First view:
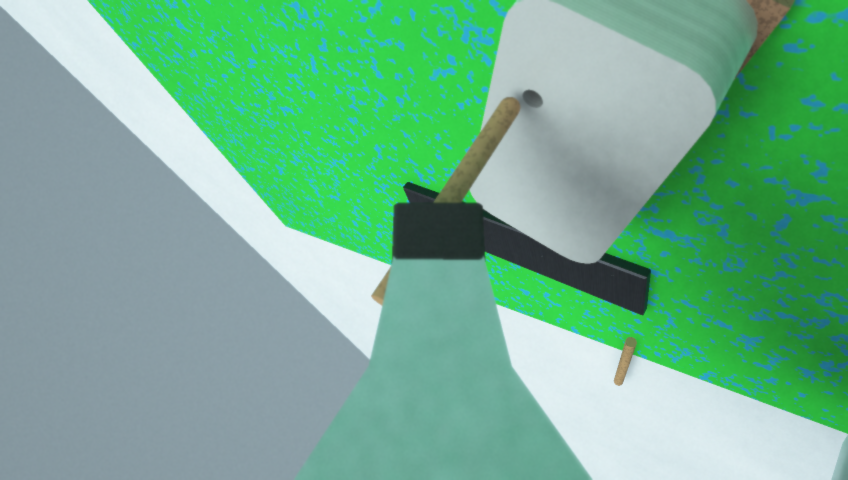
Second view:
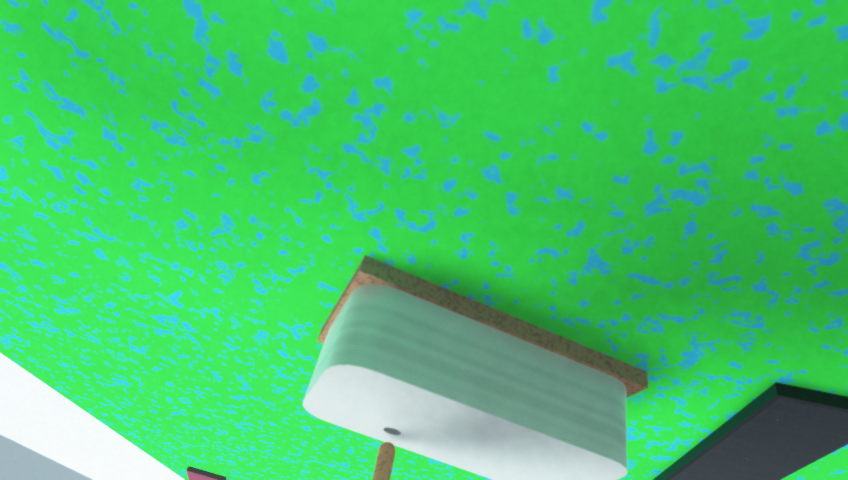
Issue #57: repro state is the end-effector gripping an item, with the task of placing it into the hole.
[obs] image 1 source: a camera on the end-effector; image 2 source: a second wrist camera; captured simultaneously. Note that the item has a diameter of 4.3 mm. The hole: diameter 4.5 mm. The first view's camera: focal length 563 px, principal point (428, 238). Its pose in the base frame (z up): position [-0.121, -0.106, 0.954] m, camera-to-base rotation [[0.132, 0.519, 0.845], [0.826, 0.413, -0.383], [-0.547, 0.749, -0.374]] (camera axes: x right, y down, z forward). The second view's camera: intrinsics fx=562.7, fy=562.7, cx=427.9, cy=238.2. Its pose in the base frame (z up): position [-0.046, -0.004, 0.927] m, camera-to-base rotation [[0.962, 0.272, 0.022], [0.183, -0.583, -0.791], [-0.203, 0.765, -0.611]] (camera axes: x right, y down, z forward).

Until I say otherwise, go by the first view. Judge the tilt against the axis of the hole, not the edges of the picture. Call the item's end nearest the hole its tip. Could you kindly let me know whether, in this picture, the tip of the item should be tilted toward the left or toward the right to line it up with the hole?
The tip should be tilted toward the right.

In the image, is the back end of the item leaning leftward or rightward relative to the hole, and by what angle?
Rightward, 3°

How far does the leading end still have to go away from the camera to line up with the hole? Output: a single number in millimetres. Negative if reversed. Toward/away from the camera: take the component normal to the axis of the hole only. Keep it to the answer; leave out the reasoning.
-1

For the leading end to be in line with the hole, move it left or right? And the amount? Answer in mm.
3 mm right

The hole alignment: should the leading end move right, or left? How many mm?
3 mm right
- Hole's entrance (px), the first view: (532, 98)
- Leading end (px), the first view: (514, 100)
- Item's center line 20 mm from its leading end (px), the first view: (465, 175)
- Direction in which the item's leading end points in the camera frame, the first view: [0.51, -0.78, 0.36]
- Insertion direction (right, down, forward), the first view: [0.55, -0.75, 0.37]
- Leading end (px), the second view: (388, 442)
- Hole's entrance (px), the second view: (392, 431)
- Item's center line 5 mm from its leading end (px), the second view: (384, 462)
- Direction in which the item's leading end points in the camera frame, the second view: [0.16, -0.75, 0.64]
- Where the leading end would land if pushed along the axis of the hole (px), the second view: (390, 435)
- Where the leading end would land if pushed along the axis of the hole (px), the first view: (519, 94)

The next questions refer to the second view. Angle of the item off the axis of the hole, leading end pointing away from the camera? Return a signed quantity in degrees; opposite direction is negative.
2
